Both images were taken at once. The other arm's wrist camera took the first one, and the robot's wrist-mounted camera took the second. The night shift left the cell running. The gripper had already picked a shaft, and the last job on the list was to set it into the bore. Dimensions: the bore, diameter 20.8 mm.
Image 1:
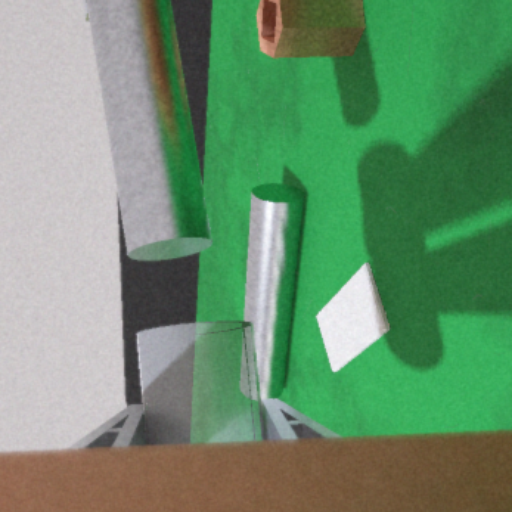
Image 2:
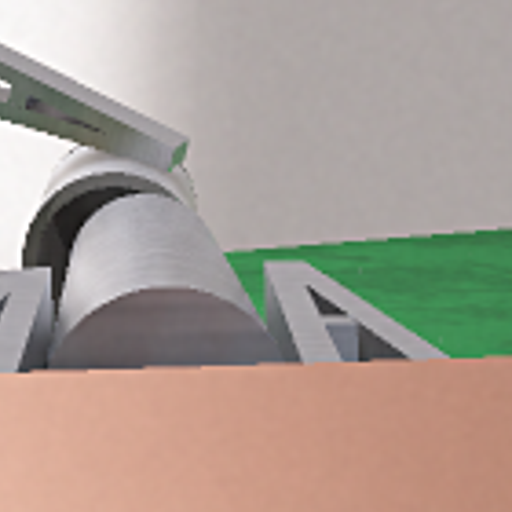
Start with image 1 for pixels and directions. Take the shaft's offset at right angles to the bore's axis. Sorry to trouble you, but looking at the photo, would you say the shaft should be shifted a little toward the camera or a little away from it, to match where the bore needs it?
toward
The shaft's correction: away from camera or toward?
Toward the camera.
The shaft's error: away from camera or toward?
Away from the camera.
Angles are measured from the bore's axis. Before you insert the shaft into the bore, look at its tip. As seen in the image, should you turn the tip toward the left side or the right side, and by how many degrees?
The left side, 4 degrees
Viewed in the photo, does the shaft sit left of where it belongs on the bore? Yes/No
Yes
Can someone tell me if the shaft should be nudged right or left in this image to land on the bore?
It should be nudged right.
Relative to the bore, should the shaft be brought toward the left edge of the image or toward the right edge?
It should be brought toward the right edge.
